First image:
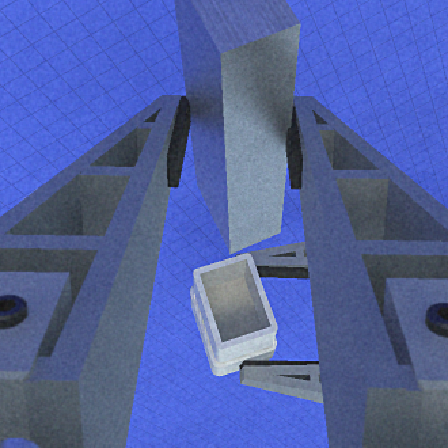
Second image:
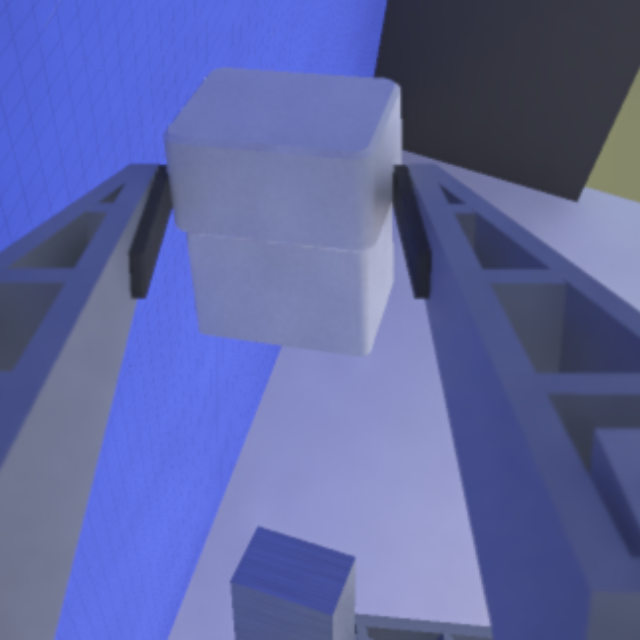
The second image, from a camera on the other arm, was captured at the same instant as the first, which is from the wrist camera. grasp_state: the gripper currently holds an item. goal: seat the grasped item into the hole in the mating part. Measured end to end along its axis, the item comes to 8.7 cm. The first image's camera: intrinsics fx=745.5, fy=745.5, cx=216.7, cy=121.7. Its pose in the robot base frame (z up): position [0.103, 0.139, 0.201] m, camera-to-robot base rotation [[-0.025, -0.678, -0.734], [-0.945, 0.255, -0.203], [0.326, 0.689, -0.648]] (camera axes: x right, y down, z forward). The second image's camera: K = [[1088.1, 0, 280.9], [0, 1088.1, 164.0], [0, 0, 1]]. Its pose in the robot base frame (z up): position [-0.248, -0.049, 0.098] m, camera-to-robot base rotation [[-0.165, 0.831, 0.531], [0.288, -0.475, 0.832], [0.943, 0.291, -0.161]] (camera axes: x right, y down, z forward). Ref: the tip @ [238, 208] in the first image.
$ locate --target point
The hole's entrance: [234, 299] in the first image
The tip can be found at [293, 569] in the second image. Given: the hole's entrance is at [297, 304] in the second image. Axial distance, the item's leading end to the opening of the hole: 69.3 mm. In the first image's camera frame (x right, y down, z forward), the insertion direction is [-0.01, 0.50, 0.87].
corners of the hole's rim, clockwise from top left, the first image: [199, 273], [246, 259], [271, 326], [222, 342]
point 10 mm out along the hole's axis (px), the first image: [235, 291]
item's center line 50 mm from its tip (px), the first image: [235, 107]
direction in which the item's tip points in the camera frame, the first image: [0.03, 0.53, 0.85]
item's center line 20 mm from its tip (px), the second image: [295, 627]
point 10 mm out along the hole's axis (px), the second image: [301, 349]
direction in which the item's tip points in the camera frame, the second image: [-0.02, -0.83, -0.55]
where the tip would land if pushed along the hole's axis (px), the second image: [270, 301]
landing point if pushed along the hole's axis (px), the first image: [230, 286]

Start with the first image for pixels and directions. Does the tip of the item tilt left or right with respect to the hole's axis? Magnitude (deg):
right, 3°

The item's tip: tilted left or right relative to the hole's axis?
right

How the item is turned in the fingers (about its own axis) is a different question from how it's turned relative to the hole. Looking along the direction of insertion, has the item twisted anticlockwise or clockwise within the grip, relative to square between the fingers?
anticlockwise

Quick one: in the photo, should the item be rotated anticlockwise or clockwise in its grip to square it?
It should be rotated clockwise in its grip.

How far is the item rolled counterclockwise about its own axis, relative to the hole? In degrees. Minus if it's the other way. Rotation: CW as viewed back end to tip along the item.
+6

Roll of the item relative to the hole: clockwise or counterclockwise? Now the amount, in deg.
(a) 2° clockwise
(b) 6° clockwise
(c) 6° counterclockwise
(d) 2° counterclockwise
c

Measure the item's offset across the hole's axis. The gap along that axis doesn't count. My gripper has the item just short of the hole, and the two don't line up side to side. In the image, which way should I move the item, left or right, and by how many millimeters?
Right, 2 mm

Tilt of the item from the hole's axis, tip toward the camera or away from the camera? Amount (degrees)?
toward, 2°

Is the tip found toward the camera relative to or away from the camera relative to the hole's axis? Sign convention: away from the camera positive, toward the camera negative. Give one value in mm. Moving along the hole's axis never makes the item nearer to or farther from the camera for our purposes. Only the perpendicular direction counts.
+4

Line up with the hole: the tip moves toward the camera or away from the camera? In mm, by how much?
toward, 4 mm
